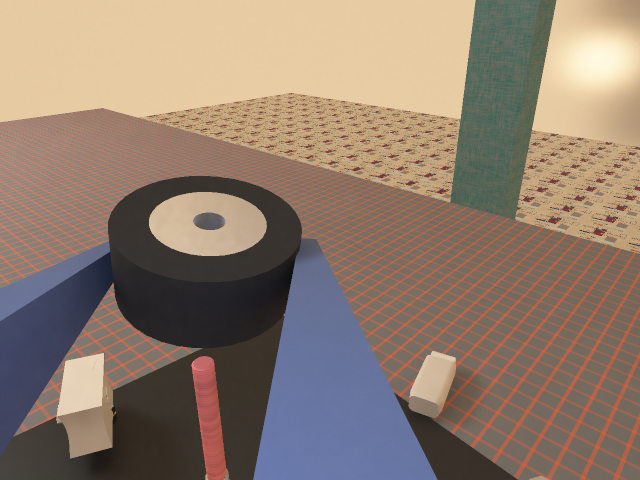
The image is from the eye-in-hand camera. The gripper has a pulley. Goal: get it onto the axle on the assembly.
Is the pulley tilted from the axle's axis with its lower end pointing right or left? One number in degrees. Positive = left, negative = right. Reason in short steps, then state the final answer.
Lower end at (207, 285)
10 mm back along its center line: (208, 254)
If it were straight, that would be at (203, 250)
The difference has a component of 4.3 px right
At about 4.19 px/mm, that's 4.3 / 4.19 = 1.0 mm
Its tail end leans asin(1.0 / 10) = 6° that way, so its lower end points left
=> +6
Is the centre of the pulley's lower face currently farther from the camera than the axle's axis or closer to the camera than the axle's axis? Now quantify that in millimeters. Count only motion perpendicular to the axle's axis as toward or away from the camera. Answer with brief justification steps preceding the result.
Lower end at (207, 285), axle at (202, 362)
Gap along the axis ≈ 22.7 mm
Pushed straight on, it lands at (215, 356)
Its miss has a component of 3.7 px farther from the camera
Scale that way ≈ 2.32 px/mm
Offset = 3.7 / 2.32 = 1.6 mm
=> farther, 1.6 mm
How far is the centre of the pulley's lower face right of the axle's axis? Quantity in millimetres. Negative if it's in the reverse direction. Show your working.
Lower end at (207, 285), axle at (202, 362)
Gap along the axis ≈ 22.7 mm
Pushed straight on, it lands at (215, 356)
Its miss has a component of 13.2 px right
Scale that way ≈ 3.79 px/mm
Offset = 13.2 / 3.79 = 3.5 mm
=> +3.5
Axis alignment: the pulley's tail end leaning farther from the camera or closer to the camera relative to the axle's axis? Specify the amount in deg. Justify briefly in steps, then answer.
Lower end at (207, 285)
10 mm back along its center line: (208, 254)
If it were straight, that would be at (203, 250)
The difference has a component of 3.5 px closer to the camera
At about 1.81 px/mm, that's 3.5 / 1.81 = 1.9 mm
Its tail end leans asin(1.9 / 10) = 11° that way, so its lower end points farther from the camera
=> closer, 11 deg
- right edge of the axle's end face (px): (212, 360)
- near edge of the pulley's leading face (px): (214, 350)
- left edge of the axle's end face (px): (193, 363)
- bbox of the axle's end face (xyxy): [193, 356, 212, 368]
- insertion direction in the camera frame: [-0.01, 0.90, 0.43]
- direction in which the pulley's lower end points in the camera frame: [-0.16, 0.81, 0.56]
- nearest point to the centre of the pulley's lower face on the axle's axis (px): (193, 290)
